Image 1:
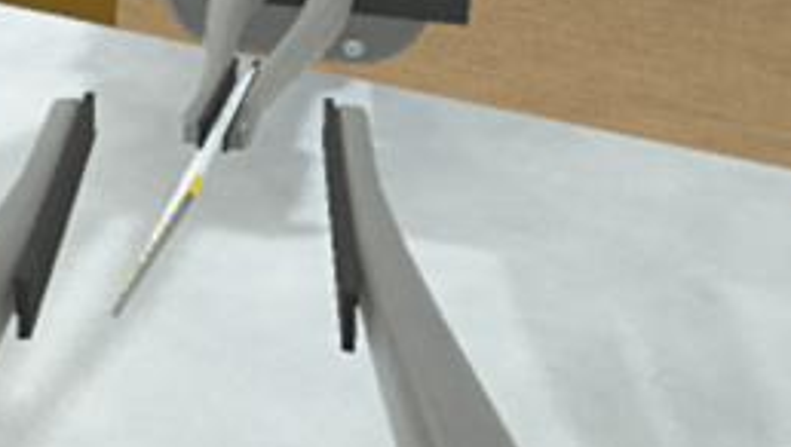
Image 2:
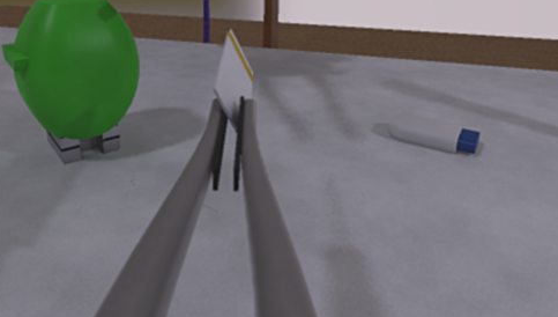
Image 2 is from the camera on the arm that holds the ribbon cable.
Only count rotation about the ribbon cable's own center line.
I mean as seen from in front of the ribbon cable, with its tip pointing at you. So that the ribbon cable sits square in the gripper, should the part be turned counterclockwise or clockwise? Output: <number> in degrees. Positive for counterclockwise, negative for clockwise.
26.6

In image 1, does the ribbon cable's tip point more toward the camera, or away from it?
Toward
